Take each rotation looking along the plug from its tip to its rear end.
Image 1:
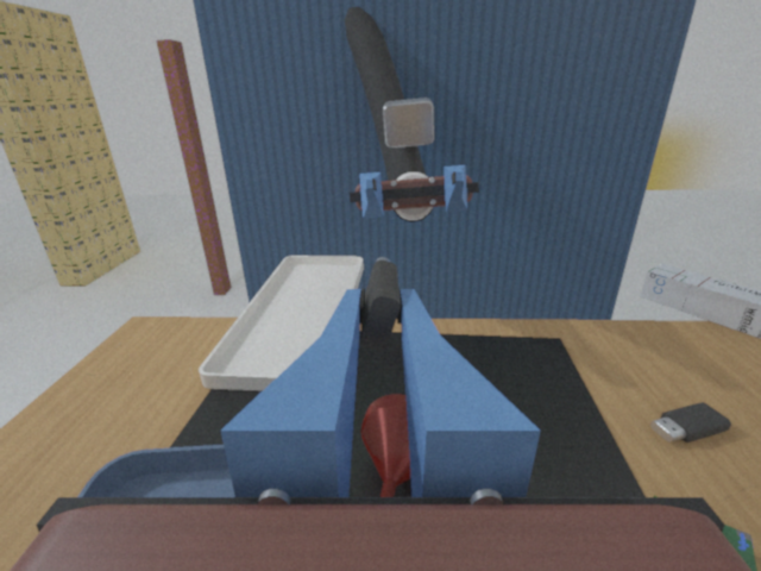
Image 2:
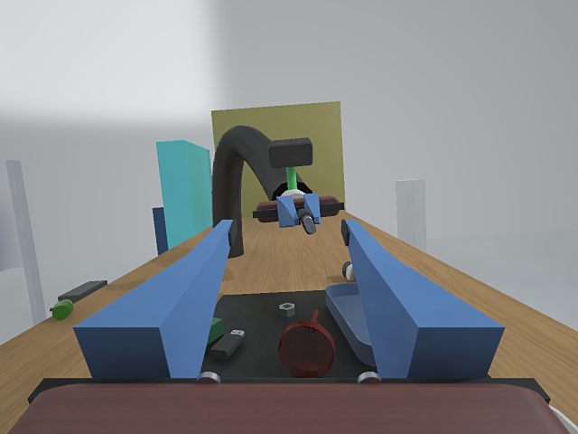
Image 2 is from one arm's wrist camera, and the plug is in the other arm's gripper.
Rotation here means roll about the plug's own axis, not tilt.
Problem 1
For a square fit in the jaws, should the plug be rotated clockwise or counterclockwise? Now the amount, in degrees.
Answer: clockwise, 16°

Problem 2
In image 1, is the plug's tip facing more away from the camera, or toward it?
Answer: away

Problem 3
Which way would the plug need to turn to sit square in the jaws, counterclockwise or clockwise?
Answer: clockwise

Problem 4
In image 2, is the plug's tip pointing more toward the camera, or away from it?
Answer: toward
